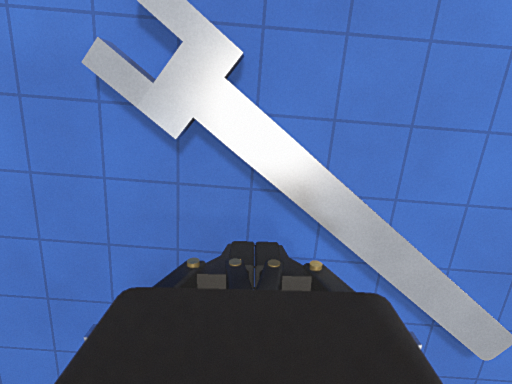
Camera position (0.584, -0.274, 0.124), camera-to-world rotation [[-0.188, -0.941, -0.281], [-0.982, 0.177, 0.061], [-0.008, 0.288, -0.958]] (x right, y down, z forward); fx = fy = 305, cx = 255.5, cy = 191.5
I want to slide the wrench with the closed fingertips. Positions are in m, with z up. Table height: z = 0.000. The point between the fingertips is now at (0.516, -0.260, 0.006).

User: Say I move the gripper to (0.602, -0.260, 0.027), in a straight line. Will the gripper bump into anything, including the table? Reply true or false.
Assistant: false

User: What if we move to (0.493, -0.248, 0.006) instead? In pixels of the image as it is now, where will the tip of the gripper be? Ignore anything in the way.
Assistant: (238, 314)
